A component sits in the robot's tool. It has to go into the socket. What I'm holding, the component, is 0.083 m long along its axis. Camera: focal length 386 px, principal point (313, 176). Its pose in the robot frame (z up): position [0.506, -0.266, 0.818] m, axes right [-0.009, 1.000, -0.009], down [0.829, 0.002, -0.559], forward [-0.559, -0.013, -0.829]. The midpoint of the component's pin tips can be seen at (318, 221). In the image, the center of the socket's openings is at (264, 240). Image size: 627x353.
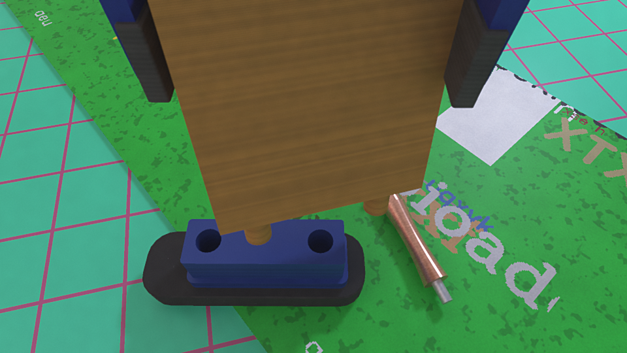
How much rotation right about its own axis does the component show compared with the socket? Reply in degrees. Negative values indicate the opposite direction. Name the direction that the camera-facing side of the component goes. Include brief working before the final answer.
Across its leading end, its midline runs from (246, 238) to (386, 205)
Matched to the socket, that would run from (246, 222) to (392, 220)
So it's rolled about 17° right
=> 17
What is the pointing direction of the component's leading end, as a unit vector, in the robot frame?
[0.23, 0.02, -0.97]
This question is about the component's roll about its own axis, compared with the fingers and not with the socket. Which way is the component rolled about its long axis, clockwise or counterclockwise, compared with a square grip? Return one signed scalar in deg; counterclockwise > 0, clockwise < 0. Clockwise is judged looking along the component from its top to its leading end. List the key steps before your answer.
Across its leading end, its midline runs from (246, 238) to (386, 205)
Square in the fingers, that would run from (246, 222) to (392, 220)
So it's rolled about 16° counterclockwise
=> 16
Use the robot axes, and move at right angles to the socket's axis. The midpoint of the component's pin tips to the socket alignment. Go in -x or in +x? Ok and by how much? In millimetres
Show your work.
Move right ≈ -20.6 mm, along [-0.16, 0.99, 0.00]
Move away from the camera ≈ 2.2 mm, along [-0.99, -0.16, 0.00]
x: -20.6 × -0.16 + 2.2 × -0.99 = 1.1 mm
=> +x, 1.1 mm
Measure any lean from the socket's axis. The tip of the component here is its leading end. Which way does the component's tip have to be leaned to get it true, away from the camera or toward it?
Away
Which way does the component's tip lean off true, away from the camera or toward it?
Toward
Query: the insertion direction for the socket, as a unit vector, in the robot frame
[0.00, 0.00, -1.00]
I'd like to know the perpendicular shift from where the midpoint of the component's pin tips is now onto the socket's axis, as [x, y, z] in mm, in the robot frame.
[1.2, -20.7, 0.0]
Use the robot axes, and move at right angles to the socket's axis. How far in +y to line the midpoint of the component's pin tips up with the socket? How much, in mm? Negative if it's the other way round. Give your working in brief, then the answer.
Move right ≈ -20.6 mm, along [-0.16, 0.99, 0.00]
Move away from the camera ≈ 2.2 mm, along [-0.99, -0.16, 0.00]
y: -20.6 × 0.99 + 2.2 × -0.16 = -20.7 mm
=> -20.7
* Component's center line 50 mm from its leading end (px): (314, 96)
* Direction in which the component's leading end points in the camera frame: [0.03, 0.73, 0.68]
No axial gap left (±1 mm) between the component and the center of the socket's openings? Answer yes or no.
No
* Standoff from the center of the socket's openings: 13.7 mm
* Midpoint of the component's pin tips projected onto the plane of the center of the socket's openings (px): (318, 238)
